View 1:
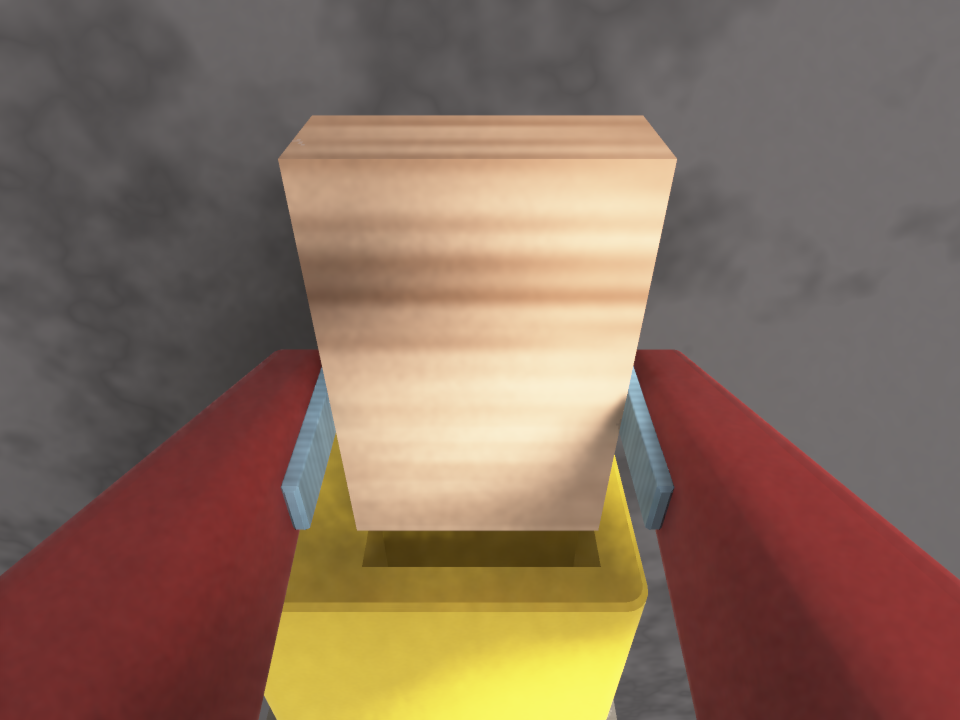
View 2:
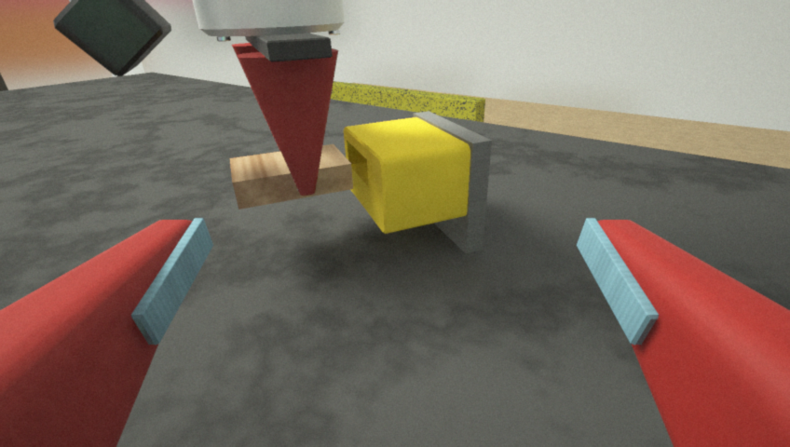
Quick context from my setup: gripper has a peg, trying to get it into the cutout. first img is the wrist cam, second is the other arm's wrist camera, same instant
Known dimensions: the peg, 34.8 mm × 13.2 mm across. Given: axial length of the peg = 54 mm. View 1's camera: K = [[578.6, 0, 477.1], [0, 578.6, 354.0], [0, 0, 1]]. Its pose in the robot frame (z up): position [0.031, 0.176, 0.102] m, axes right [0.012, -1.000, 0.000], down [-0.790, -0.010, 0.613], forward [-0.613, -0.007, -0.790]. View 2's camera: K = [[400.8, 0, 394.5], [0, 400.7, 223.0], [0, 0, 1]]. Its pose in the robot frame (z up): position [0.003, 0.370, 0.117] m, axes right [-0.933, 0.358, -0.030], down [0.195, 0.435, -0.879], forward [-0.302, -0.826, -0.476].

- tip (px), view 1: (477, 493)
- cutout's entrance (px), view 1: (481, 526)
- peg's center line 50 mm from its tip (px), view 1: (477, 174)
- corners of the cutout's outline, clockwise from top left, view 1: (375, 490), (586, 490), (600, 567), (361, 567)
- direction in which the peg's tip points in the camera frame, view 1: [0.00, 0.79, 0.61]
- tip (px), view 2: (342, 165)
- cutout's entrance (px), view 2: (357, 162)
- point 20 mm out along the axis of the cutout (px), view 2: (319, 168)
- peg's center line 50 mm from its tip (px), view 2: (242, 181)
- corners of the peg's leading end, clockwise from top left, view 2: (333, 144), (351, 163), (353, 189), (335, 166)
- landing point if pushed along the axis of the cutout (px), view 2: (357, 163)
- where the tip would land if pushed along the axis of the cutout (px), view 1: (477, 525)
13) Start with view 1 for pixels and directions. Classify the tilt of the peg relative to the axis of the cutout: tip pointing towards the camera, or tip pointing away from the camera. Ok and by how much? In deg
0°
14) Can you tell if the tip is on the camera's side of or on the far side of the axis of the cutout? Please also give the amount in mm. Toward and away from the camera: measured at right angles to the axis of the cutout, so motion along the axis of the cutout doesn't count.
0 mm
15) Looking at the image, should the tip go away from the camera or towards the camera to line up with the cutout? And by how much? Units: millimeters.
0 mm
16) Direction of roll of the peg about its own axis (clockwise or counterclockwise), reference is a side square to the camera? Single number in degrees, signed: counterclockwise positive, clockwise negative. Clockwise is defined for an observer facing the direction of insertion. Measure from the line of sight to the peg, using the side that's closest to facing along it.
0
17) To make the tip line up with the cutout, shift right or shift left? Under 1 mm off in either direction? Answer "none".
none
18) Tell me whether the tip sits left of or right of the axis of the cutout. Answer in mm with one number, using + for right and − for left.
-1
